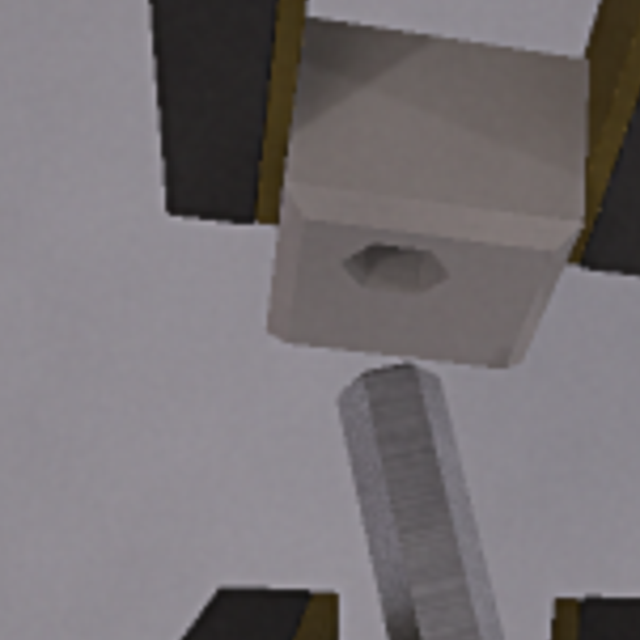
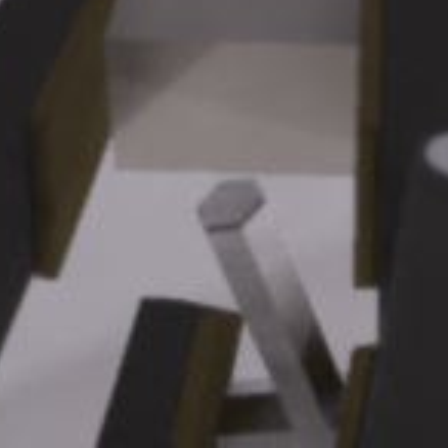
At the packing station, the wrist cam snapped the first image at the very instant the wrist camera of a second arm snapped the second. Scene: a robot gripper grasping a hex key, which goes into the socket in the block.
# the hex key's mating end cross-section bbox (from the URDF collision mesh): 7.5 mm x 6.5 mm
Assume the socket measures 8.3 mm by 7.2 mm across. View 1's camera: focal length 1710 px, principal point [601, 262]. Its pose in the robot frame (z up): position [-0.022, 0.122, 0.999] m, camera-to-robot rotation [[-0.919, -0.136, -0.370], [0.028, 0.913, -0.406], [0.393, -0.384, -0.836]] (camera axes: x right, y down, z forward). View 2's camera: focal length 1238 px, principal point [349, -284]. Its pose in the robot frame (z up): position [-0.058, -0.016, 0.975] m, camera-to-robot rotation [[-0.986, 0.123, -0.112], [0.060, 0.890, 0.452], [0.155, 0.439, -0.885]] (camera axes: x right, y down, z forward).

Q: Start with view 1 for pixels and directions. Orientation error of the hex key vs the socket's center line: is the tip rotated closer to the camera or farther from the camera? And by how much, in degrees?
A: closer, 2 degrees

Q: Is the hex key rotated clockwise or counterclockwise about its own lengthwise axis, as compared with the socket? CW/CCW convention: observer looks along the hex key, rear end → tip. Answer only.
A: counterclockwise

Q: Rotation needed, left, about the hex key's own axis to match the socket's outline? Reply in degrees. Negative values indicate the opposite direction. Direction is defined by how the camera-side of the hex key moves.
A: -6

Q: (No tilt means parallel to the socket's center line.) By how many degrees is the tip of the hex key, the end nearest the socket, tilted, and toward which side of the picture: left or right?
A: 17° to the left

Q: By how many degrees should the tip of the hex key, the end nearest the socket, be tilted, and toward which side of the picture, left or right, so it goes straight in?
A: 17° to the right
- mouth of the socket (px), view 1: [396, 270]
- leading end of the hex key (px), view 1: [387, 381]
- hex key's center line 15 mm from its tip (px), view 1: [433, 582]
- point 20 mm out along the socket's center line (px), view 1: [371, 527]
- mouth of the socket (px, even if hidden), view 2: [225, 128]
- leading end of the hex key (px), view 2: [229, 201]
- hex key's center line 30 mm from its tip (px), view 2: [319, 407]
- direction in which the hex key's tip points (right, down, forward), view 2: [-0.28, -0.88, -0.38]
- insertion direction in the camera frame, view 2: [0.01, -0.92, -0.39]
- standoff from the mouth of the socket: 9 mm
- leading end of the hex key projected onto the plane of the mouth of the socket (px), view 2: [226, 128]
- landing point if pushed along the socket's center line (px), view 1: [397, 270]
